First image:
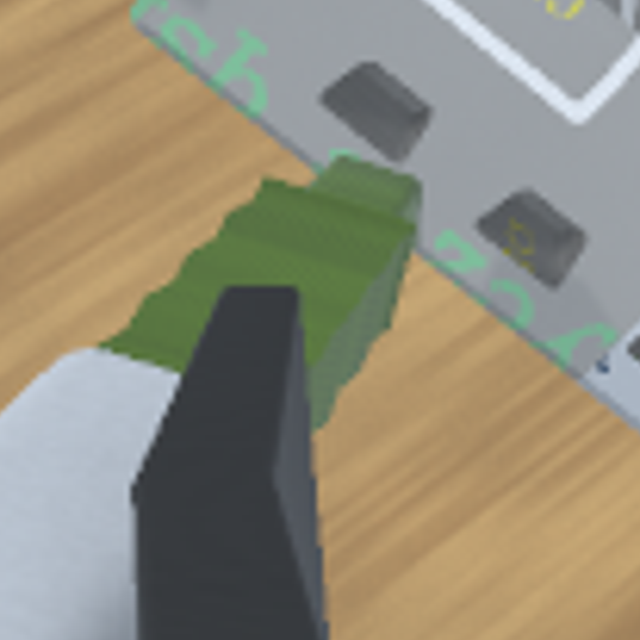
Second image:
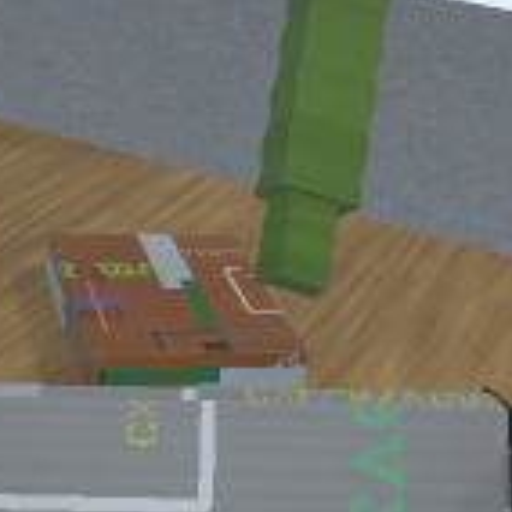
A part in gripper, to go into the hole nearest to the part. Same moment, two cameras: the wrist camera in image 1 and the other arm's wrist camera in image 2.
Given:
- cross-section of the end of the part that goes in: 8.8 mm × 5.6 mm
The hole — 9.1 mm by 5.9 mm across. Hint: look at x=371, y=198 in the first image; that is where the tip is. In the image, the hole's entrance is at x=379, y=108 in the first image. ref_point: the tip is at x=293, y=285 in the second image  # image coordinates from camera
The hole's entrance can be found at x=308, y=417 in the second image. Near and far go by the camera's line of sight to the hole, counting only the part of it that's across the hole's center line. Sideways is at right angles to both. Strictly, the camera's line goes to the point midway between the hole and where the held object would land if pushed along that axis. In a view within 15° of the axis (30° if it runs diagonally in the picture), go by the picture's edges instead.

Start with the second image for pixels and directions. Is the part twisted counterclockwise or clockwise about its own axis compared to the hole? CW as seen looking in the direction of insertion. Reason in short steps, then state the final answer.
Across its tip, its midline runs from x=262, y=276 to x=324, y=294
Matched to the hole, that would run from x=258, y=280 to x=328, y=291
So it's rolled about 27° counterclockwise
=> counterclockwise
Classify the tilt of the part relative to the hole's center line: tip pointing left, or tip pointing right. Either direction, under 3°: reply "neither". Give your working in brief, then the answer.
Tip at x=293, y=285
30 mm back along its center line: x=328, y=62
If it were straight, that would be at x=294, y=60
The difference has a component of 34.0 px right
At about 7.77 px/mm, that's 34.0 / 7.77 = 4.4 mm
Its rear end leans asin(4.4 / 30) = 8° that way, so its tip points left
=> left
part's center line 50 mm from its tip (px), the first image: x=95, y=537
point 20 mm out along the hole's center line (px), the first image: x=335, y=216
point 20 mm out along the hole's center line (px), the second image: x=308, y=253
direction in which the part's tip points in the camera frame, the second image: [-0.18, 0.92, -0.35]
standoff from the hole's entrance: 15.7 mm
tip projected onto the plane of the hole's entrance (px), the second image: x=293, y=415
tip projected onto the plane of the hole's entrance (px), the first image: x=403, y=115
